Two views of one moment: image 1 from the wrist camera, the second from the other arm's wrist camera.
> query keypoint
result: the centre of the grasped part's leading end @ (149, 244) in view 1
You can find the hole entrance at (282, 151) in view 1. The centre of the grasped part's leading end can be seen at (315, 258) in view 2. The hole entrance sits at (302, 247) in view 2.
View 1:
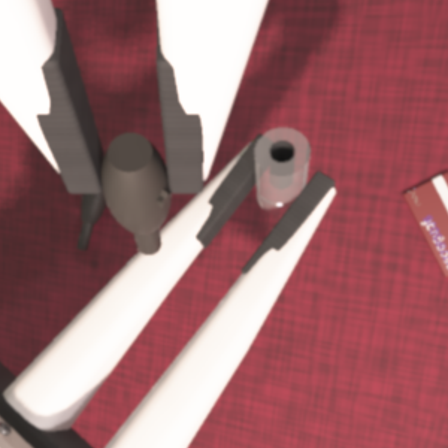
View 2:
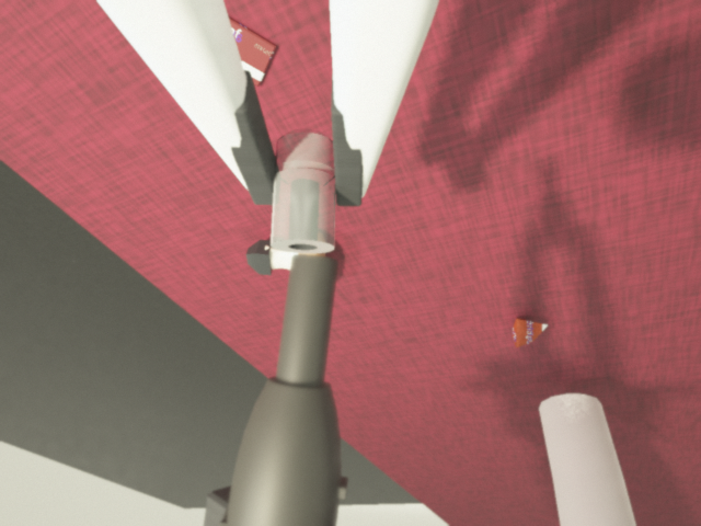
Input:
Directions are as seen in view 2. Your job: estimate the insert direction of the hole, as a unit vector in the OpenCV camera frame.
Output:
[0.02, -0.98, 0.18]

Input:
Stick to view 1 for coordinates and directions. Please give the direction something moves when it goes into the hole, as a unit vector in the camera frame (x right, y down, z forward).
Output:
[0.13, 0.30, 0.94]

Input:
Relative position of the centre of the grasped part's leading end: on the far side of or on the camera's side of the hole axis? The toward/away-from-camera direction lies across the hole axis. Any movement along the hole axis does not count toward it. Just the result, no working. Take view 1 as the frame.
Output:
camera's side

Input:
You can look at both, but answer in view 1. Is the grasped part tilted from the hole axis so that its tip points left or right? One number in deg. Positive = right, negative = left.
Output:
-7

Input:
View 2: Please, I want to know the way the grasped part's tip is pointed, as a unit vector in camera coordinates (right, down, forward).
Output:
[0.11, -0.99, 0.11]

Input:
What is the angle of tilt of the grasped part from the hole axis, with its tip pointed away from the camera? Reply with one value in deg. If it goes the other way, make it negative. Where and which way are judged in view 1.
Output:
1

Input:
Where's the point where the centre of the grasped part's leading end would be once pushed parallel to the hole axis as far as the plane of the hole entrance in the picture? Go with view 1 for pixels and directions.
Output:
(158, 260)

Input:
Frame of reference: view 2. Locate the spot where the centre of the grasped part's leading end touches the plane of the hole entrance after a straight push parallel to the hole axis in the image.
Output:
(318, 175)

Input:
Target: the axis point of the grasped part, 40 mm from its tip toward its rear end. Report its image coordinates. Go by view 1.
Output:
(133, 169)

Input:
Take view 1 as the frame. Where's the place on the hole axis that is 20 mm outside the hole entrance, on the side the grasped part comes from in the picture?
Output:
(283, 111)

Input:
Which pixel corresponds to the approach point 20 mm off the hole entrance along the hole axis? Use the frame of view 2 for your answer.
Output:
(299, 327)

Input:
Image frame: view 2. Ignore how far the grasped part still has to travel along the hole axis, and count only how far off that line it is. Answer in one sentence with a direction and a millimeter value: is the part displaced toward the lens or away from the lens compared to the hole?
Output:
It is displaced 48 mm toward the lens.

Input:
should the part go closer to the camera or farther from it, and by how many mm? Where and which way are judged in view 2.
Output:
farther from the camera, 48 mm

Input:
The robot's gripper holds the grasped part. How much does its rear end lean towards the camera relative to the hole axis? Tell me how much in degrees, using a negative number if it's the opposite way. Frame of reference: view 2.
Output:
-5

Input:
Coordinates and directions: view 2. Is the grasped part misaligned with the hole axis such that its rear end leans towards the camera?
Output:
no

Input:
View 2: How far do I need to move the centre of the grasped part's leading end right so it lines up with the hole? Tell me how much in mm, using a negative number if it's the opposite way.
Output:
-2

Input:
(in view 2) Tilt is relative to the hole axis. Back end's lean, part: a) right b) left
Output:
b

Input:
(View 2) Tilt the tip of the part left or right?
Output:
Left
